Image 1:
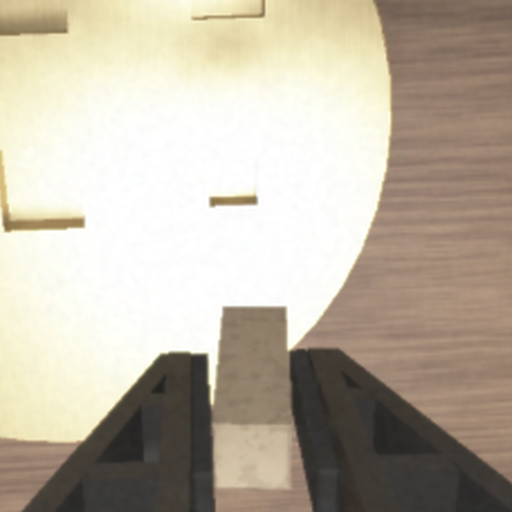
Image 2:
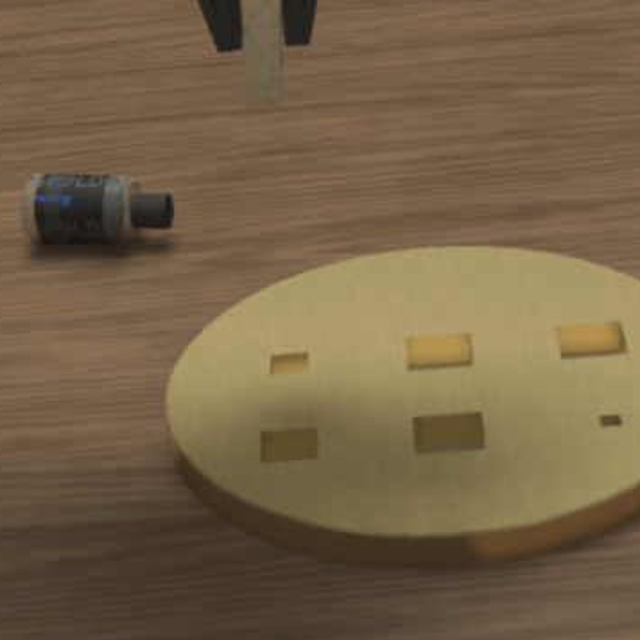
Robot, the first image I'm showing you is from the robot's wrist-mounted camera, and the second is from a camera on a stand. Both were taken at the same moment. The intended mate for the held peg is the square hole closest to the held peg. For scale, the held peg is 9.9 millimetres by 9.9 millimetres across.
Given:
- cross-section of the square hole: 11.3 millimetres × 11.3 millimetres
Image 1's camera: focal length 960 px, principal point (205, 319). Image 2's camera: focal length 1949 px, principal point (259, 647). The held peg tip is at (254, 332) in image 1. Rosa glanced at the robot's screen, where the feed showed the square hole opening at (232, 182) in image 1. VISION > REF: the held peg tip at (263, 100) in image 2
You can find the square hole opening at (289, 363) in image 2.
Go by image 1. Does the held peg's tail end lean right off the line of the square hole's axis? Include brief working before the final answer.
Tip at (254, 332)
30 mm back along its center line: (251, 448)
If it were straight, that would be at (269, 425)
The difference has a component of 17.3 px left
At about 8.0 px/mm, that's 17.3 / 8.0 = 2.2 mm
Its tail end leans asin(2.2 / 30) = 4° that way, so its tip points right
So: no

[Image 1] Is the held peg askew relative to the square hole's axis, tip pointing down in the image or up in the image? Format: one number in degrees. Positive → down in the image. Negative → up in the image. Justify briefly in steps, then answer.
Tip at (254, 332)
30 mm back along its center line: (251, 448)
If it were straight, that would be at (269, 425)
The difference has a component of 24.6 px down in the image
At about 7.02 px/mm, that's 24.6 / 7.02 = 3.5 mm
Its tail end leans asin(3.5 / 30) = 7° that way, so its tip points up in the image
So: -7

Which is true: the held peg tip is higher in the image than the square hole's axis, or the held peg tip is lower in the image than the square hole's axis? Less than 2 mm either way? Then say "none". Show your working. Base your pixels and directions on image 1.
Tip at (254, 332), square hole at (232, 182)
Gap along the axis ≈ 79.0 mm
Pushed straight in, it lands at (233, 199)
Its miss has a component of 16.6 px down in the image
Scale that way ≈ 4.26 px/mm
Offset = 16.6 / 4.26 = 3.9 mm
So: lower
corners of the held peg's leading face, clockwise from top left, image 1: (225, 306), (283, 307), (282, 356), (226, 356)
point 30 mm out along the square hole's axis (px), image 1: (238, 219)
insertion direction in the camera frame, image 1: [-0.01, -0.37, 0.93]
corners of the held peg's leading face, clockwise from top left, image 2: (248, 95), (280, 95), (279, 104), (246, 105)
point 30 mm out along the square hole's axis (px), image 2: (280, 271)
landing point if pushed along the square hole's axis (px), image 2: (289, 356)

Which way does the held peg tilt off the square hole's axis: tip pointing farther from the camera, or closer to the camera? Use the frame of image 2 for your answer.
closer

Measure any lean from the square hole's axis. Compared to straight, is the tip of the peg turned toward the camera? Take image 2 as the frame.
Yes

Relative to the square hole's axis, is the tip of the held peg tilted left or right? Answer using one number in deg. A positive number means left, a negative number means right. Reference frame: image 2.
5

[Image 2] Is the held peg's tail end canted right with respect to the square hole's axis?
yes
